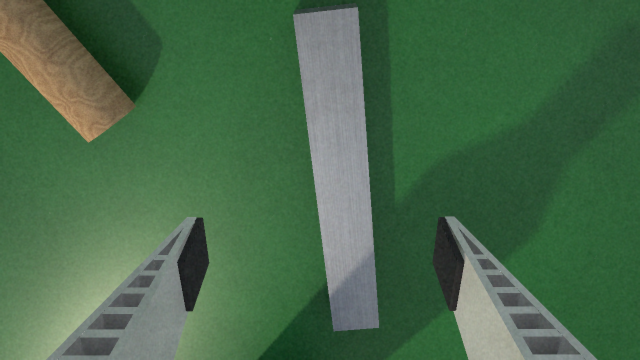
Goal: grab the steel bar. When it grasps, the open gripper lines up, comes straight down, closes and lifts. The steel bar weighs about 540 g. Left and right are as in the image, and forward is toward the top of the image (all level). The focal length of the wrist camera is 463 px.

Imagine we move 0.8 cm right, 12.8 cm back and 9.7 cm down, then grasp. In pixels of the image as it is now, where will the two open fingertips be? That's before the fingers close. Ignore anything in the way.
(278, 323) and (387, 323)

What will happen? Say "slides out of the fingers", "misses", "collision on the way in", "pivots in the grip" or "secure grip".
pivots in the grip

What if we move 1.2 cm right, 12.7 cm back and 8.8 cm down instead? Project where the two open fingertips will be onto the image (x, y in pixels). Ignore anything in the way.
(284, 335) and (396, 334)

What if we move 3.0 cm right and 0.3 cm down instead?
(310, 235) and (535, 234)
